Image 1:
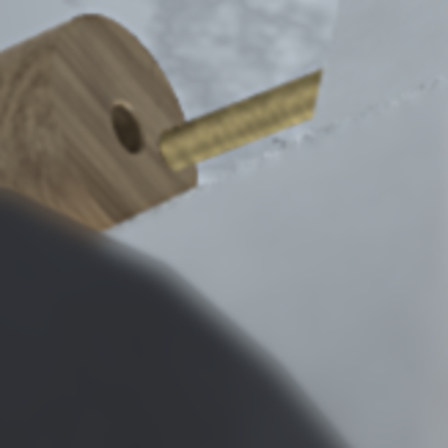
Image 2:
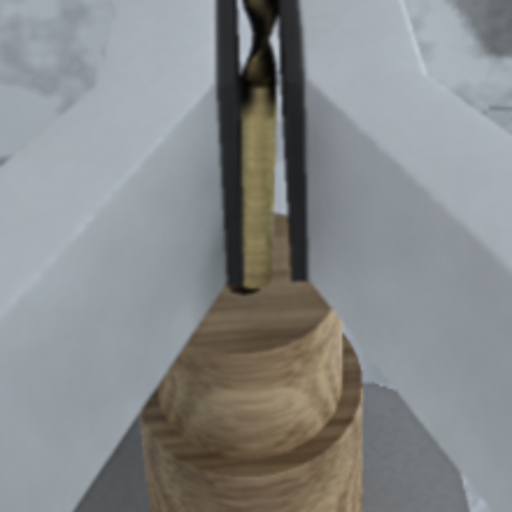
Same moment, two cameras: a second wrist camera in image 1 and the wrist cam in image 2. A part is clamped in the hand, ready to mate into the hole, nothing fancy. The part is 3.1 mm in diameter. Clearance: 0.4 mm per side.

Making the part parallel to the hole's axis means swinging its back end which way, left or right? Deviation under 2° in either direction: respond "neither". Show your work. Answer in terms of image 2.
Leading end at [254, 278]
30 mm back along its center line: [260, 6]
If it were straight, that would be at [243, 8]
The difference has a component of 17.8 px right
At about 12.37 px/mm, that's 17.8 / 12.37 = 1.4 mm
Its back end leans asin(1.4 / 30) = 3° that way, so its leading end points left
So: left
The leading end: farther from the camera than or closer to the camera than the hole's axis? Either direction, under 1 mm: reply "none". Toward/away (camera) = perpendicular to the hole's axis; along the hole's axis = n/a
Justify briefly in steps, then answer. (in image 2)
Image 2: leading end at [254, 278], hole at [244, 277]
Image 1: leading end at [167, 151], hole at [128, 127]
Let g be the gap along the axis, d the offset away from image 2's camera, and s the offset to the right in image 2
s ≈ 0.9 mm
In image 2 it looks -0.1 mm out along the axis: 0.7 g + 0.71 d = -0.1
In image 1 it looks 2.7 mm across the axis (down is positive): -0.53 d + 0.85 s = 2.7
Solving: g = 3.6 mm, d = -3.7 mm
So: closer
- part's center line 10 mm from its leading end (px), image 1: [291, 103]
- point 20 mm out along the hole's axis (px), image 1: [364, 23]
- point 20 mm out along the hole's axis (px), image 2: [236, 110]
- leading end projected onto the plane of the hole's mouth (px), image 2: [256, 306]
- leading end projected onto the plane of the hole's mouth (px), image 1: [127, 169]
